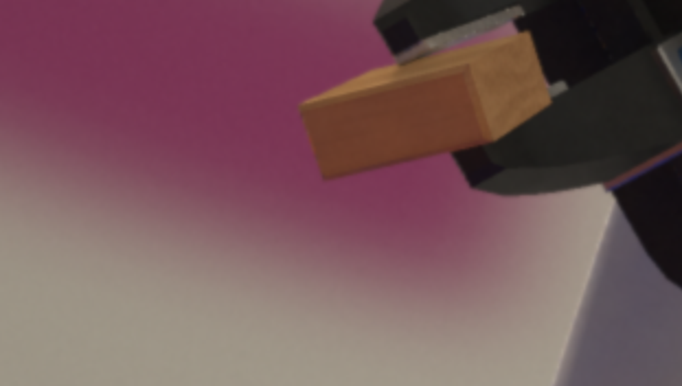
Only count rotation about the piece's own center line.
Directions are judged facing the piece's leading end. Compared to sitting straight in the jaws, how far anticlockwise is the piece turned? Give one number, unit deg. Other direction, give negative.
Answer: -15
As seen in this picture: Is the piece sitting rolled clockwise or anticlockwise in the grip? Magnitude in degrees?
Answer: Clockwise, 15°
